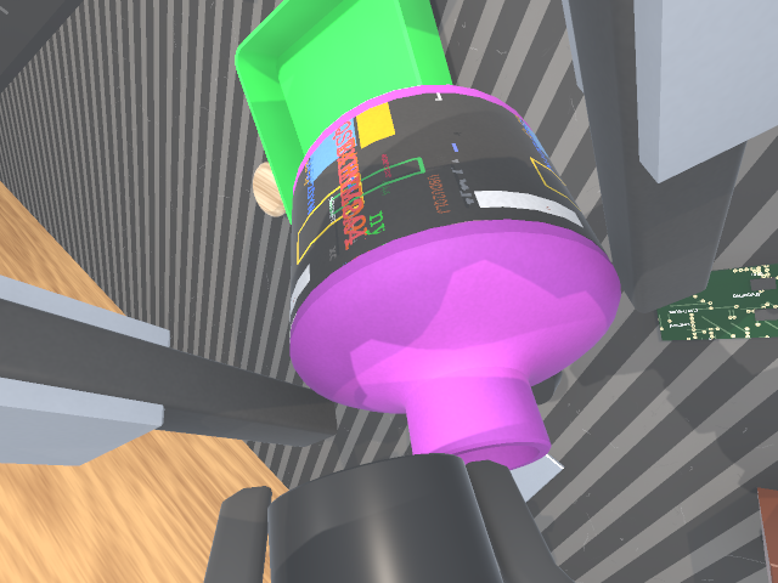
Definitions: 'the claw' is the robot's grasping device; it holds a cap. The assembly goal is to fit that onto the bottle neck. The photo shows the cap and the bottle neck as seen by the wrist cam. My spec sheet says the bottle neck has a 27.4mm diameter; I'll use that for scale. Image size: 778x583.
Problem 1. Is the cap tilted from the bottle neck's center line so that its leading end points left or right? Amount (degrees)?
left, 6°
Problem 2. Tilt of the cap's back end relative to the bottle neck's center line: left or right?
right
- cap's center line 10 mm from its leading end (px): (382, 559)
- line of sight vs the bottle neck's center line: 78°
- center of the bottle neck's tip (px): (483, 463)
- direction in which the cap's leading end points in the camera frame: [-0.23, -0.79, 0.57]
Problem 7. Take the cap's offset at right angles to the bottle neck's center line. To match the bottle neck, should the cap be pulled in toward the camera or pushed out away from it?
Pushed out
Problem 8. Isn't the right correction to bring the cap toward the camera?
No
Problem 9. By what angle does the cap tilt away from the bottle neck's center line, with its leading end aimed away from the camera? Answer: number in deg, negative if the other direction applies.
-1
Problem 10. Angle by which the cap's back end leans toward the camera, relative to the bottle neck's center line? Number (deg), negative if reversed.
-1
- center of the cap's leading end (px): (369, 487)
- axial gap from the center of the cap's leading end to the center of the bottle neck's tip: 4.2 mm
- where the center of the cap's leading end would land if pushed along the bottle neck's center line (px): (366, 460)
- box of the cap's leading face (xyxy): [267, 452, 462, 516]
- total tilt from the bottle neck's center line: 6°
